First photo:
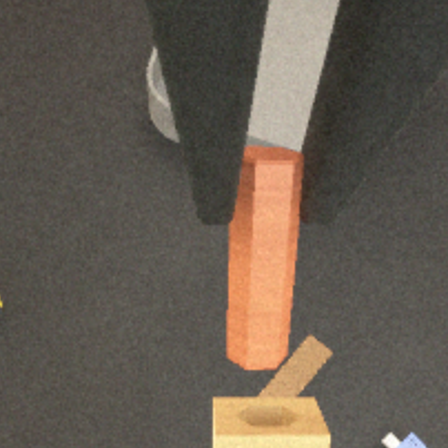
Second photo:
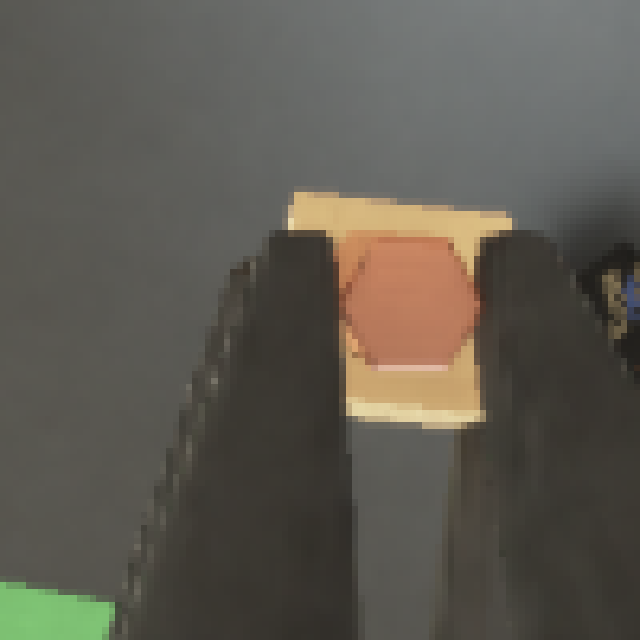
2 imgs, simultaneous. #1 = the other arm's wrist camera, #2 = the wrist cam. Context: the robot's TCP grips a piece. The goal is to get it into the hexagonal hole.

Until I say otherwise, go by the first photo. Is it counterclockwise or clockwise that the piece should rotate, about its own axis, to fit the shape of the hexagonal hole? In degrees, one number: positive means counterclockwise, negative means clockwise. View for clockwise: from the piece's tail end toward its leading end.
-6.0

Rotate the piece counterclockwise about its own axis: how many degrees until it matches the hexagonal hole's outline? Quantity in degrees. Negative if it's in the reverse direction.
-6.0

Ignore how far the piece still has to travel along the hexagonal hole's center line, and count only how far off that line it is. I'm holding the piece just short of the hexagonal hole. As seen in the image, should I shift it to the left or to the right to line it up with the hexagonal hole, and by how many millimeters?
To the right, 2.5 mm

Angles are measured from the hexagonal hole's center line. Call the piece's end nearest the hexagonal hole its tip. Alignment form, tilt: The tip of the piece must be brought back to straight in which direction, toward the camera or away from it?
The tip must be brought back 9.0° toward the camera.

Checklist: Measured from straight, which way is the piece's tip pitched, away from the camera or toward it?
The tip is pitched 9.0° away from the camera.

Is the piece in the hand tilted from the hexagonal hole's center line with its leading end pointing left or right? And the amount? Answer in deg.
1.3 deg left
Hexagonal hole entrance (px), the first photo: [268, 415]
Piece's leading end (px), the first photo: [256, 358]
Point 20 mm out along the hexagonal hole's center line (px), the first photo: [273, 301]
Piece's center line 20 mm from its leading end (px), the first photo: [264, 234]
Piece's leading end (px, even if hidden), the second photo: [377, 286]
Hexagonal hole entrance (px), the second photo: [394, 304]
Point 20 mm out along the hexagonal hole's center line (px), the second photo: [418, 278]
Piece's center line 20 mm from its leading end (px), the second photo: [398, 297]
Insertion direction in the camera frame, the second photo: [-0.07, -0.01, 1.00]
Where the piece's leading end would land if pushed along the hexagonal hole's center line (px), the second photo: [367, 299]
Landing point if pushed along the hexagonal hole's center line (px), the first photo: [254, 415]
